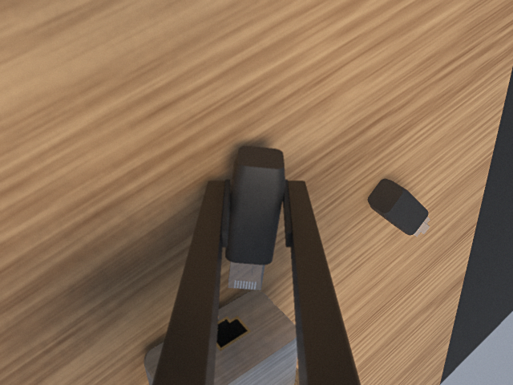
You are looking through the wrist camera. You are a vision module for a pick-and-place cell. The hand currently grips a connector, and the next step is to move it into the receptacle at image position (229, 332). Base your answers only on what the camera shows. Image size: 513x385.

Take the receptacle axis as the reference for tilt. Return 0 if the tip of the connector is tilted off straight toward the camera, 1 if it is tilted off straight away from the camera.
0
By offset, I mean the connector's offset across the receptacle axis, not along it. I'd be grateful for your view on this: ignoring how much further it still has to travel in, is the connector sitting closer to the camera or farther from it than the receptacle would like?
farther
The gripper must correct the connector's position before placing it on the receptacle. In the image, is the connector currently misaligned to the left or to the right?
To the right
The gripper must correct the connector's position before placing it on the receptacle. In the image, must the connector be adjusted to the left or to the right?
To the left
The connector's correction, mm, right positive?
-6 mm
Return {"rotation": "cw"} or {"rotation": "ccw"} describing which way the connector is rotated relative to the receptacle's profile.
{"rotation": "cw"}
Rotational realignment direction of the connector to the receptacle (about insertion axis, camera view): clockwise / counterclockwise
counterclockwise
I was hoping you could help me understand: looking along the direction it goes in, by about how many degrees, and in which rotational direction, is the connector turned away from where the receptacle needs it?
37° clockwise
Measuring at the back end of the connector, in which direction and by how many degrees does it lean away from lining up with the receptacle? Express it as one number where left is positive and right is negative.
-7°
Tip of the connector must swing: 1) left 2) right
2
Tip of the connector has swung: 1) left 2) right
1
